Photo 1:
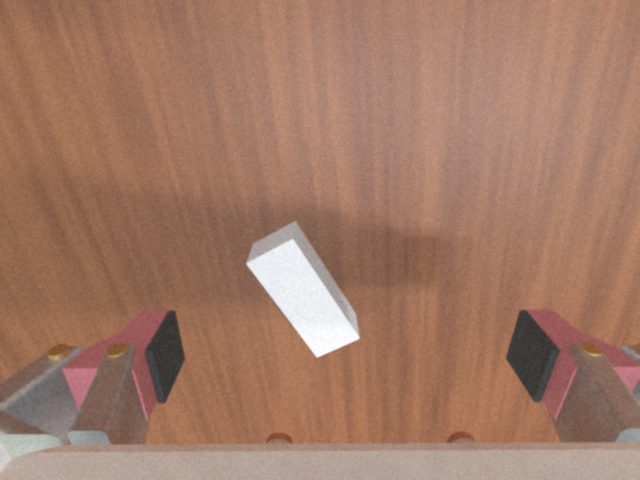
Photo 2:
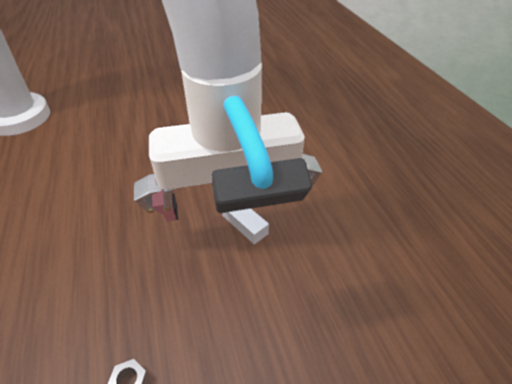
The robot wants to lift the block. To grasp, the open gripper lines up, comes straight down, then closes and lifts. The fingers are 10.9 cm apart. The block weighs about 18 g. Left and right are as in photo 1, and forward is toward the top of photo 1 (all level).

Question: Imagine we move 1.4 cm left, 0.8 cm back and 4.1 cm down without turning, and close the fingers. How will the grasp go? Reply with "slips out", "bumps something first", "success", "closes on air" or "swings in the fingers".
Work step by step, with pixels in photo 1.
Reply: Open fingertips: (183, 287) and (431, 287)
Their height above the table: 0.6 cm
Way in: clear.
The fingers overlap it by 1.2 cm from their tips.
Width at the pads: 3.4 cm
Once gripped, the pads press on it head-on.
Weight: about 18 g
Center of mass: (306, 291), 0.1 cm horizontally from the middle of where it's gripped
The pads can hold that.
Answer: success
